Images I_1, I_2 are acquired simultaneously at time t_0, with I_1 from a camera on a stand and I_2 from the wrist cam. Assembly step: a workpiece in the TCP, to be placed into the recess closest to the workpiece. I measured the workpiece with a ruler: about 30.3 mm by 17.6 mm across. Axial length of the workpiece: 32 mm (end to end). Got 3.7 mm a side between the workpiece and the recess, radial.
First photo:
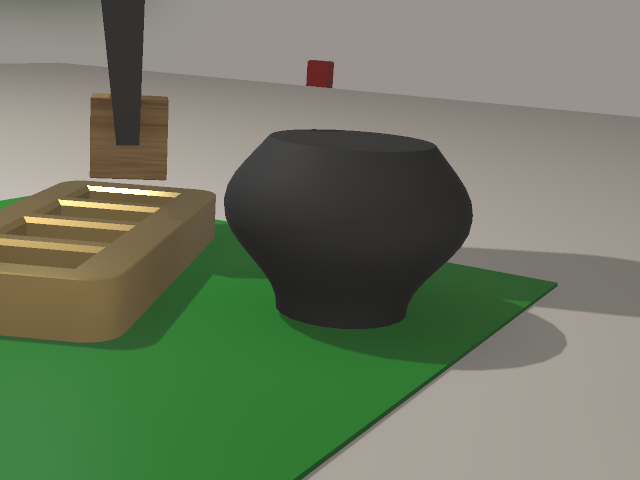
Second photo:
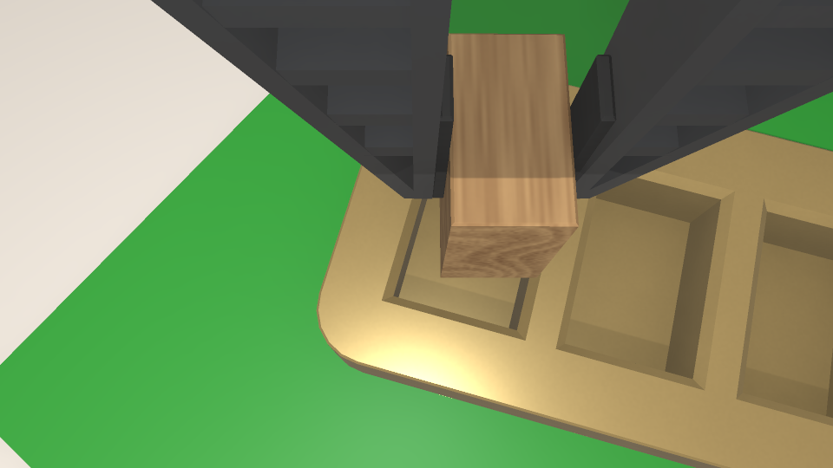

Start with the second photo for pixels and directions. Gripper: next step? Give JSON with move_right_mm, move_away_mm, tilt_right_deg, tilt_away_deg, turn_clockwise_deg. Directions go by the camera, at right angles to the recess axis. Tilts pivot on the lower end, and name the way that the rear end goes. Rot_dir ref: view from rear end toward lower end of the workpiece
{"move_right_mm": 0.1, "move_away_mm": -1.8, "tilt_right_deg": 0, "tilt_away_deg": 0, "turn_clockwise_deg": 16}
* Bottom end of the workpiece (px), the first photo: (128, 175)
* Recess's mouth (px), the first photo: (124, 194)
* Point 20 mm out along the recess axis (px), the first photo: (124, 146)
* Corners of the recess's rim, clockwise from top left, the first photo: (69, 196), (89, 186), (176, 193), (161, 203)
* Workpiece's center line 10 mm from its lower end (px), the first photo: (129, 151)
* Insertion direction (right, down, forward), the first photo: [-0.06, 0.97, 0.22]
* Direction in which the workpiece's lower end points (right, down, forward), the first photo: [-0.06, 0.97, 0.22]
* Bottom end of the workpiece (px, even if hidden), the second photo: (485, 200)
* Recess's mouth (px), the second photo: (479, 221)
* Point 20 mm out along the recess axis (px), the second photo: (490, 186)
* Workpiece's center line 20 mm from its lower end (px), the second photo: (499, 158)
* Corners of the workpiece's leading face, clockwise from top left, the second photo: (441, 128), (526, 129), (533, 276), (442, 275)
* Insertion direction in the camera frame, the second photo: [-0.01, 0.29, 0.96]
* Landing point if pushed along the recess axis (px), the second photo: (481, 213)
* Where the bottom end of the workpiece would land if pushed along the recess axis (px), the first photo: (128, 195)
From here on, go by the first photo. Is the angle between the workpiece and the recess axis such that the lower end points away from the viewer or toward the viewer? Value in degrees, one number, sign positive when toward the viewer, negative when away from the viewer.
0.0
